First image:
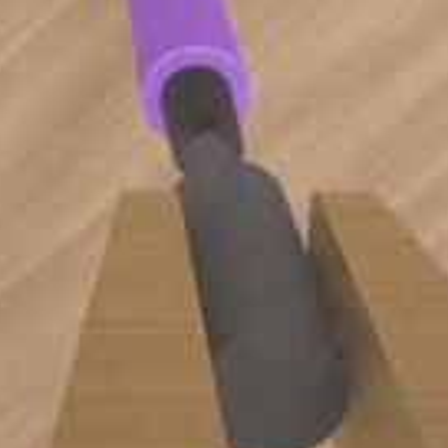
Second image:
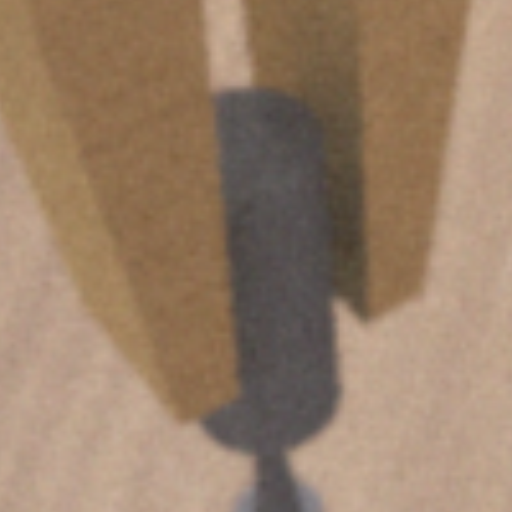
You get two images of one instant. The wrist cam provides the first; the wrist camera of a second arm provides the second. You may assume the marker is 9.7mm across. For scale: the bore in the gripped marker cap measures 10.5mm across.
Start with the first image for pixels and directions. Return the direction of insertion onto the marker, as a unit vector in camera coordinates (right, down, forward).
[0.00, -0.39, 0.92]

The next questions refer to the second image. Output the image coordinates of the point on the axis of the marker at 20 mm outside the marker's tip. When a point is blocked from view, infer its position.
[253, 296]

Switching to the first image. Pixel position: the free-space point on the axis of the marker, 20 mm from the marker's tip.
[238, 283]

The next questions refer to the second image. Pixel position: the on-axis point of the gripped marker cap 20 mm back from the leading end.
[252, 250]

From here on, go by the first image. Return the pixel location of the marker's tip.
[217, 191]

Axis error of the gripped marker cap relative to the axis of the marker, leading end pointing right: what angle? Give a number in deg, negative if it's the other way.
0

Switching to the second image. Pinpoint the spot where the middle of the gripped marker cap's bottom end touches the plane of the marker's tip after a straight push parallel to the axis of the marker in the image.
[272, 437]

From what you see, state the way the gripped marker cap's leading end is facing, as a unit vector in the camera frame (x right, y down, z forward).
[-0.05, 0.77, 0.63]

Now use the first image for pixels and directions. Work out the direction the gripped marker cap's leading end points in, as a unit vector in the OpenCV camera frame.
[-0.01, -0.39, 0.92]

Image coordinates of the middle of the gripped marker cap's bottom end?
[226, 213]

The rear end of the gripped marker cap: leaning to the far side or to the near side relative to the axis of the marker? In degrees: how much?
0°

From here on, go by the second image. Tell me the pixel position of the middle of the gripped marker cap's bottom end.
[267, 399]

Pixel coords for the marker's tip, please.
[269, 440]

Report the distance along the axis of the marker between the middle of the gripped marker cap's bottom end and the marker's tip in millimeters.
5.5 mm

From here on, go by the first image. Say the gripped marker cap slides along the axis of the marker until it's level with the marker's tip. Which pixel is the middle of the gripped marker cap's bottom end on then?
[220, 190]
